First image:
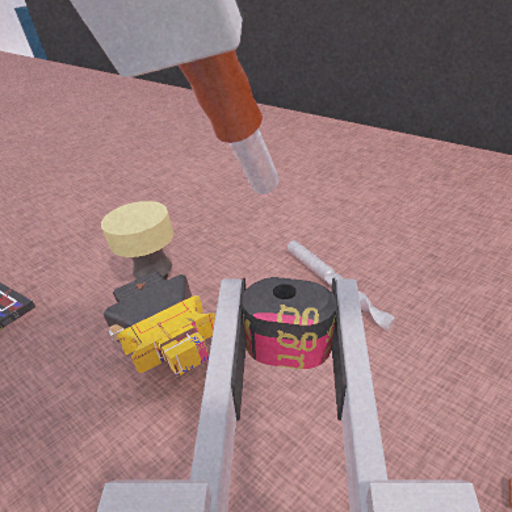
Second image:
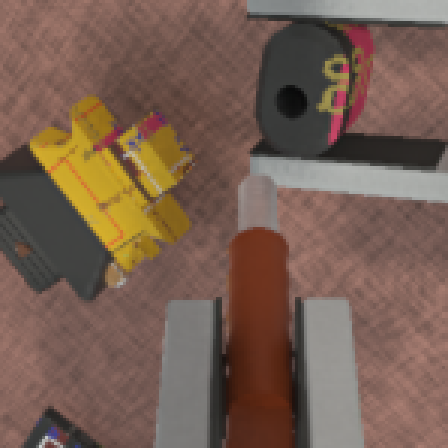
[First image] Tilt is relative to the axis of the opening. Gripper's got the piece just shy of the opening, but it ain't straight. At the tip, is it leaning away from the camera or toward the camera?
Away
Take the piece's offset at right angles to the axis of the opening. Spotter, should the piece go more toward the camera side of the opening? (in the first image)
No
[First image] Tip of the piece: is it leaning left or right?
Right.
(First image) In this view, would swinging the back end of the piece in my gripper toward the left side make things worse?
Yes
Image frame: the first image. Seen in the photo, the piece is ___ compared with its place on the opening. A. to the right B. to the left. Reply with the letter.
B
